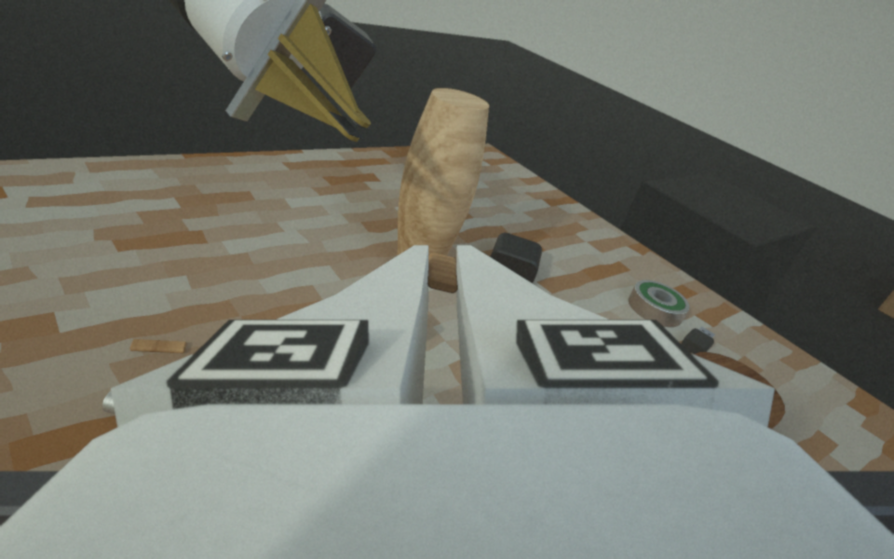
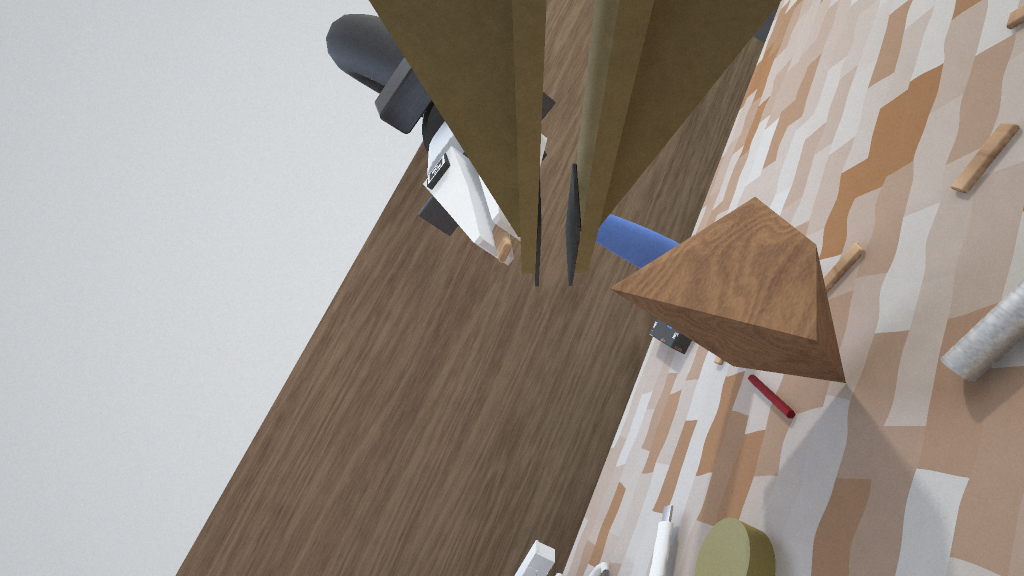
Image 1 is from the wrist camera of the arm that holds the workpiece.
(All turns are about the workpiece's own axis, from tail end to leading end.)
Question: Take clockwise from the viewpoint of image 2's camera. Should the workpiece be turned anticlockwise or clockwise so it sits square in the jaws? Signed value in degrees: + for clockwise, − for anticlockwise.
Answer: 14
